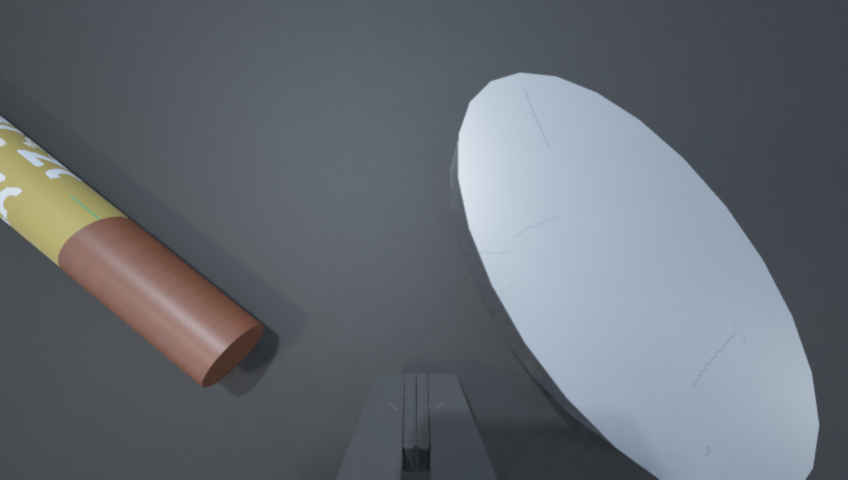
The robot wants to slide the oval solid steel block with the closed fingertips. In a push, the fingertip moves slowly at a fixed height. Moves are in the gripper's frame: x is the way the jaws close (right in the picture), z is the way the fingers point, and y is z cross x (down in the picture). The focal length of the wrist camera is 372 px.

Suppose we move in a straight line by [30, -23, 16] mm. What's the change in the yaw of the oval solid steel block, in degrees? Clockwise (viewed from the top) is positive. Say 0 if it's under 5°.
18

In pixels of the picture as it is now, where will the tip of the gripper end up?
[541, 260]
